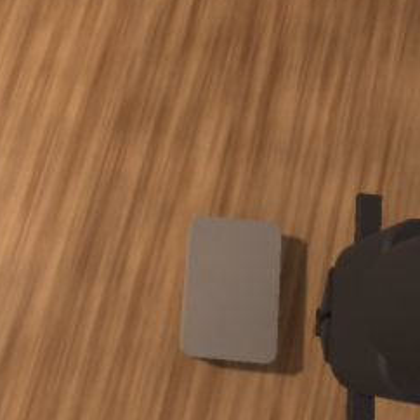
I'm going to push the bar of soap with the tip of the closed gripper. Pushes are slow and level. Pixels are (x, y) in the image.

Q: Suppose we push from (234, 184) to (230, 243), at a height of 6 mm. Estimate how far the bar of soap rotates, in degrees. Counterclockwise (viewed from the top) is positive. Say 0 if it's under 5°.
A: 0
